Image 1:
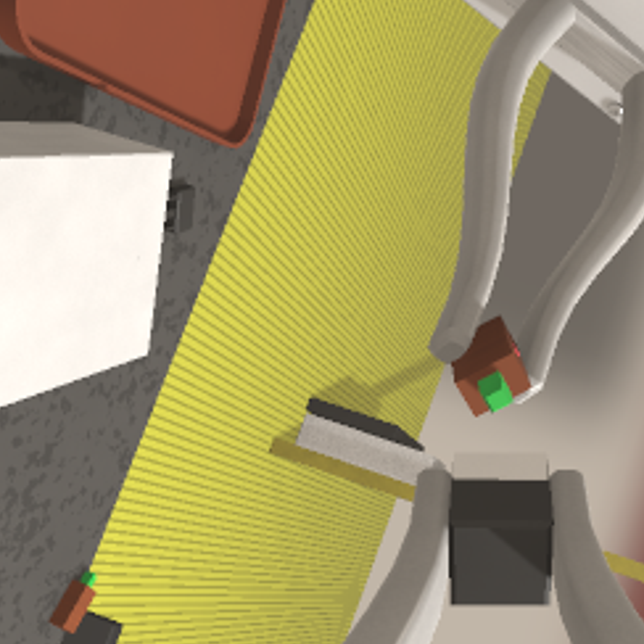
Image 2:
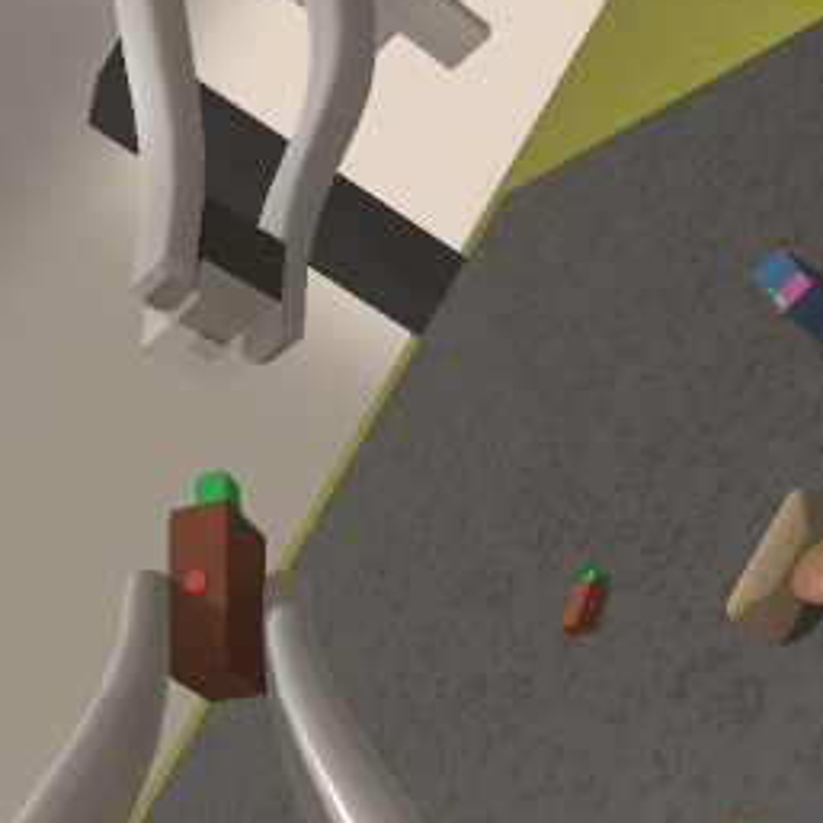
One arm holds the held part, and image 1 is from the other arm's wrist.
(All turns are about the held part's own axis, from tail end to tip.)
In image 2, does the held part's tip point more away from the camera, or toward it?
Away

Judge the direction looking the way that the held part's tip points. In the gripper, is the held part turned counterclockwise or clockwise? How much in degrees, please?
Counterclockwise, 26°

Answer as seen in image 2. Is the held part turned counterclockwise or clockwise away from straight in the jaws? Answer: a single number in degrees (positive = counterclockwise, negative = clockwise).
26

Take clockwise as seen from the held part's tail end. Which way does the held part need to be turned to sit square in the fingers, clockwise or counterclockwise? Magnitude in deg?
Clockwise, 26°

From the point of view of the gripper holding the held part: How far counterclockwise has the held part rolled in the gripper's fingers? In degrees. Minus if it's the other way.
26
